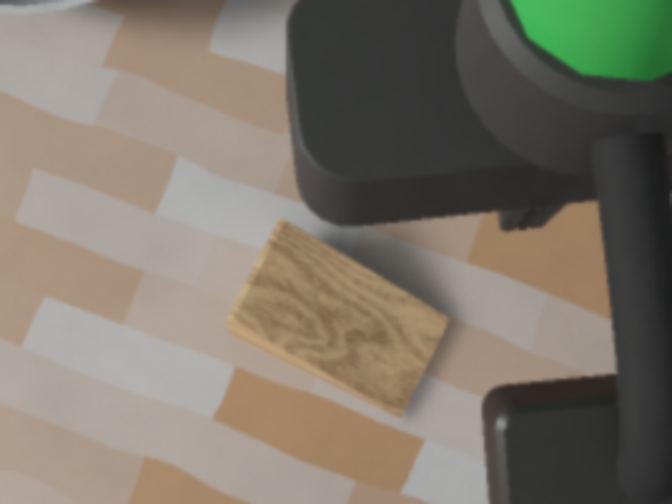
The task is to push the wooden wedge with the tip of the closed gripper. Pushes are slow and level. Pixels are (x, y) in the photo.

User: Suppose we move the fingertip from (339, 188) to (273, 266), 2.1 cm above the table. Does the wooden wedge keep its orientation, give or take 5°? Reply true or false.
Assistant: false
